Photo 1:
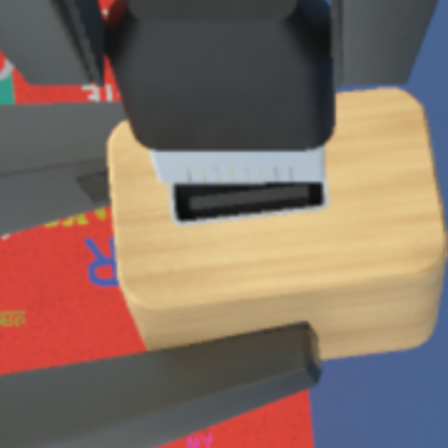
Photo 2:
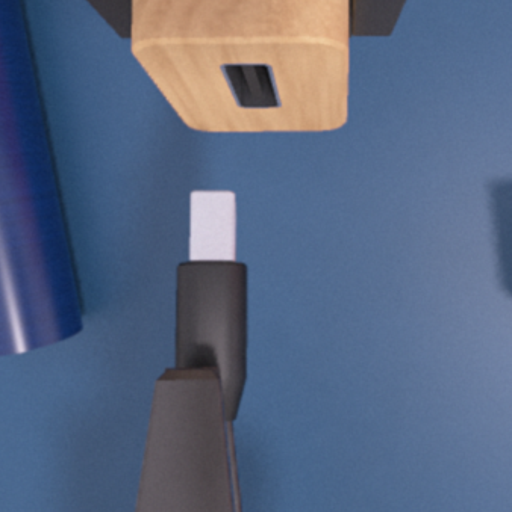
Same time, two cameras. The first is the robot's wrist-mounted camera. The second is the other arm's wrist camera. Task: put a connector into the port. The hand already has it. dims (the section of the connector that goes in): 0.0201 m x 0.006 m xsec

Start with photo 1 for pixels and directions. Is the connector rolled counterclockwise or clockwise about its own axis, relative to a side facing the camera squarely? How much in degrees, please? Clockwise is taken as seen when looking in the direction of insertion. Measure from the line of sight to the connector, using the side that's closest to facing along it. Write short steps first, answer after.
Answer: Across its leading end, its midline runs from (158, 161) to (325, 161)
Square to the camera, that would run from (159, 174) to (324, 148)
So it's rolled about 10° clockwise
Final answer: Clockwise, 10°

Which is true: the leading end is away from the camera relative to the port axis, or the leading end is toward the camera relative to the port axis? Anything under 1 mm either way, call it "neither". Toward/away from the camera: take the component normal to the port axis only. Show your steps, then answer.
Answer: Photo 1: leading end at (242, 161), port at (248, 194)
Photo 2: leading end at (215, 203), port at (253, 87)
Let g be the gap along the axis, d the offset away from photo 1's camera, and s the offset to the right in photo 1
s ≈ -0.2 mm
In photo 1 it looks 4.0 mm out along the axis: 0.49 g + 0.87 d = 4.0
In photo 2 it looks 17.5 mm out along the axis: 0.95 g - 0.05 d + 0.31 s = 17.5
Solving: g = 18.2 mm, d = -5.6 mm
Final answer: Toward

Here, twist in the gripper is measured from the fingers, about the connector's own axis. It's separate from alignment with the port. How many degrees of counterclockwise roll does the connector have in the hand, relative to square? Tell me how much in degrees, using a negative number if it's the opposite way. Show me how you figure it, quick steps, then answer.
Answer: Across its leading end, its midline runs from (158, 161) to (325, 161)
Square in the fingers, that would run from (158, 161) to (325, 161)
So it's rolled about 0°
Final answer: 0

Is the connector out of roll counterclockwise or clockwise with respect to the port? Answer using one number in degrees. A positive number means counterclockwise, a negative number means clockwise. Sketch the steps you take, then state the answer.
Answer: Across its leading end, its midline runs from (158, 161) to (325, 161)
Matched to the port, that would run from (158, 170) to (324, 151)
So it's rolled about 7° clockwise
Final answer: -7

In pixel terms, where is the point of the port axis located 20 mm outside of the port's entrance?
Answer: (235, 112)

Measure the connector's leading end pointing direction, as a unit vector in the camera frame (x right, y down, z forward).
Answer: [-0.02, 0.32, 0.95]

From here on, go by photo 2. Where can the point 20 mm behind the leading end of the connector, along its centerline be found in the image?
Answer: (213, 335)

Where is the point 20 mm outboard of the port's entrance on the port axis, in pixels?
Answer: (252, 214)

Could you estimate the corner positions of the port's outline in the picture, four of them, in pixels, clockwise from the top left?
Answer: (222, 64), (267, 64), (278, 106), (241, 107)

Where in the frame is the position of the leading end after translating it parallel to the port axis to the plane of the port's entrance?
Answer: (216, 88)

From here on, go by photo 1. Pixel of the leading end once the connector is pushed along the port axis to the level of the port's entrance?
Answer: (253, 231)

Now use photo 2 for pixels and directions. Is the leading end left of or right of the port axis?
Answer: Left

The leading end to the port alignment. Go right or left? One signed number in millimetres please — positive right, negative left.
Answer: 5.6
